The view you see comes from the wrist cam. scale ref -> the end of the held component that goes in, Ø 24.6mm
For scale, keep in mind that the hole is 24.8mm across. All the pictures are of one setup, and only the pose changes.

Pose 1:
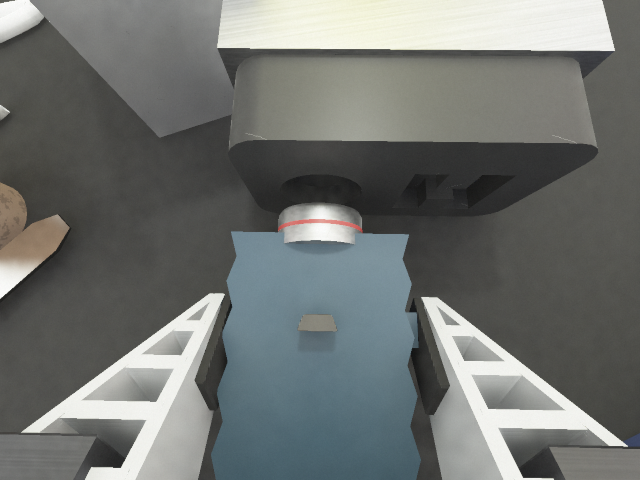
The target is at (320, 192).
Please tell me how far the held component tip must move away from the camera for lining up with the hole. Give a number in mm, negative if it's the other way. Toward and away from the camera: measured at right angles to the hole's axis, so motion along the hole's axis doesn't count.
0

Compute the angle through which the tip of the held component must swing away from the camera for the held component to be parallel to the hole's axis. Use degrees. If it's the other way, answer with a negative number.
0

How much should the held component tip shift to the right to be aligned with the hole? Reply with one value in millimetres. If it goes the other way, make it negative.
0

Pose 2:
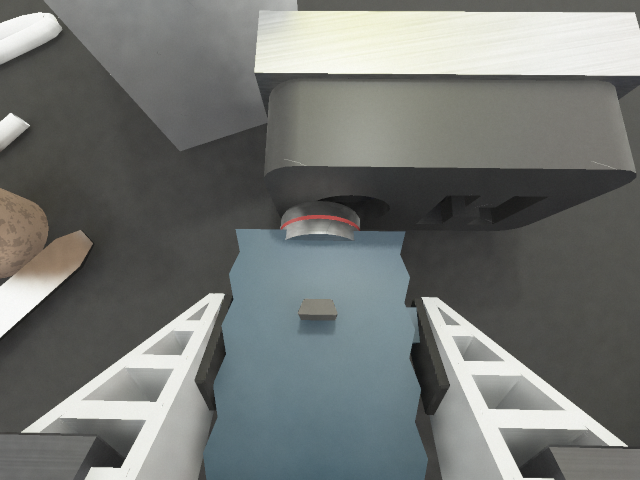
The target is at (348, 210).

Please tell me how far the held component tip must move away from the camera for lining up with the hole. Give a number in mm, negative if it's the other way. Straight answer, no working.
-3

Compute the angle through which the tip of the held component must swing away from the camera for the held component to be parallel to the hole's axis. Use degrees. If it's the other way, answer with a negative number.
-10

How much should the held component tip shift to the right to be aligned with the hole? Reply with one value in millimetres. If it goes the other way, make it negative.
8

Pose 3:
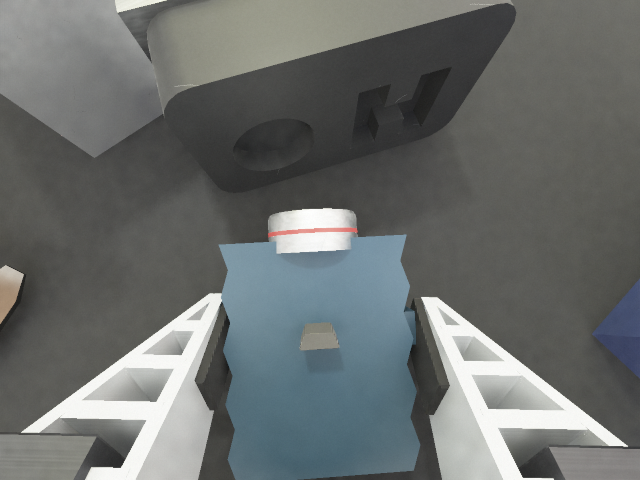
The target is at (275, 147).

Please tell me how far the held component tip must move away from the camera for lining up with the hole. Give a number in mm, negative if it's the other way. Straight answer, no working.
-1

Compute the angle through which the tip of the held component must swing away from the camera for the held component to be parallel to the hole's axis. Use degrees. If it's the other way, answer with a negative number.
12

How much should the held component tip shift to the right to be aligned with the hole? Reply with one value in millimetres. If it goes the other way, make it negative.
-4

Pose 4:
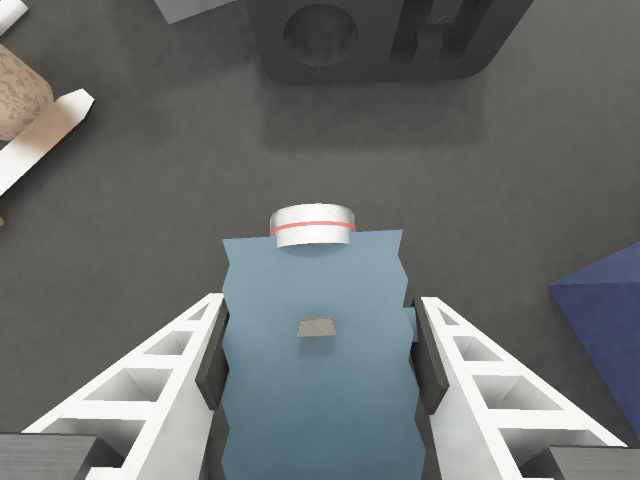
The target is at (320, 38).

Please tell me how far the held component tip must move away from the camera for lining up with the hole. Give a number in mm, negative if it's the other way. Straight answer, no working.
1

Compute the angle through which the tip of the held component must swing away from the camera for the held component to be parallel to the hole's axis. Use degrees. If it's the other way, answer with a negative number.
0

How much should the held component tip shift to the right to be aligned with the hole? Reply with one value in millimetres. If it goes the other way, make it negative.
3

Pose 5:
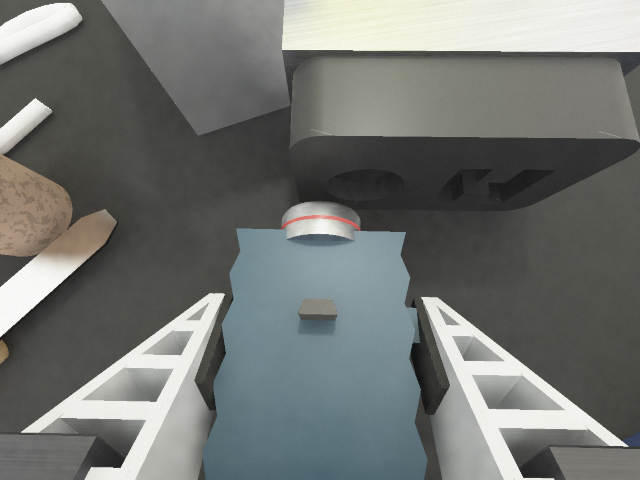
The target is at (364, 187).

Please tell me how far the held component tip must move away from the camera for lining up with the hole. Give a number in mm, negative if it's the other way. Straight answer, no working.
0

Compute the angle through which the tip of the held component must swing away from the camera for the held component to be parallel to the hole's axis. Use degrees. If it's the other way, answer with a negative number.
-10

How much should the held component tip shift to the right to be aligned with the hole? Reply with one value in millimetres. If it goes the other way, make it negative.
14

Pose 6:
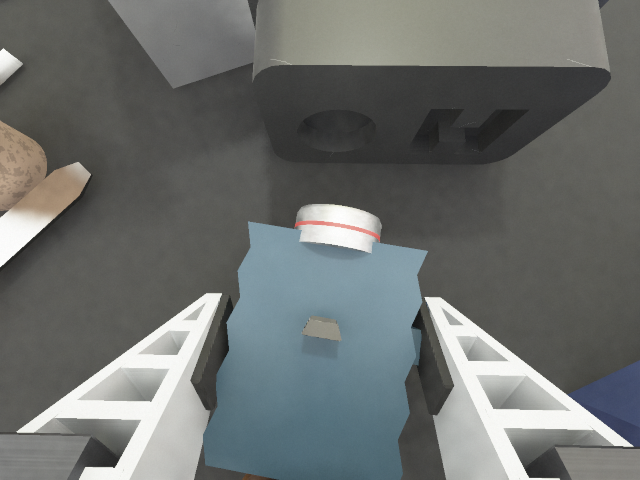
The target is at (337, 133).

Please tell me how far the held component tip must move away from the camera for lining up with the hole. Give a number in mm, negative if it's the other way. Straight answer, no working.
2

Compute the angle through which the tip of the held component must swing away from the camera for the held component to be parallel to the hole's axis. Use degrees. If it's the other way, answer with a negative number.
0

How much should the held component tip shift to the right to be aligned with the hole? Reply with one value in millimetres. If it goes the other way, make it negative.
-1

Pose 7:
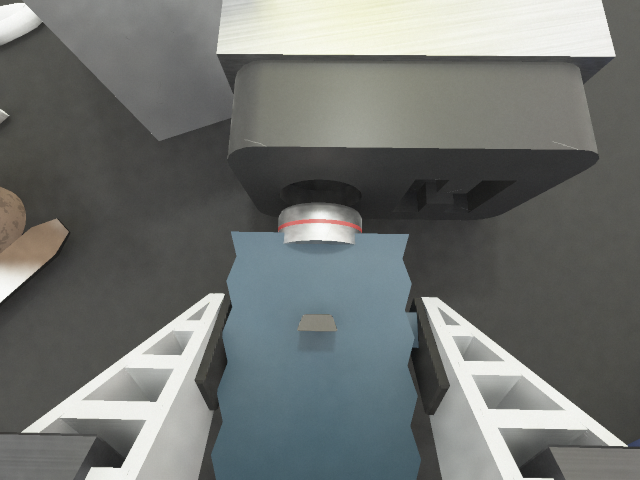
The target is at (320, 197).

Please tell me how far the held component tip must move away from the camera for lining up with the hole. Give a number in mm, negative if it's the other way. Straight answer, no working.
0

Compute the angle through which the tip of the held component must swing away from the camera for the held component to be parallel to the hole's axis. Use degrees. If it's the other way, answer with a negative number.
0

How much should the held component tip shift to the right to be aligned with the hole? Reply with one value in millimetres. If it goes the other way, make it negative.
0
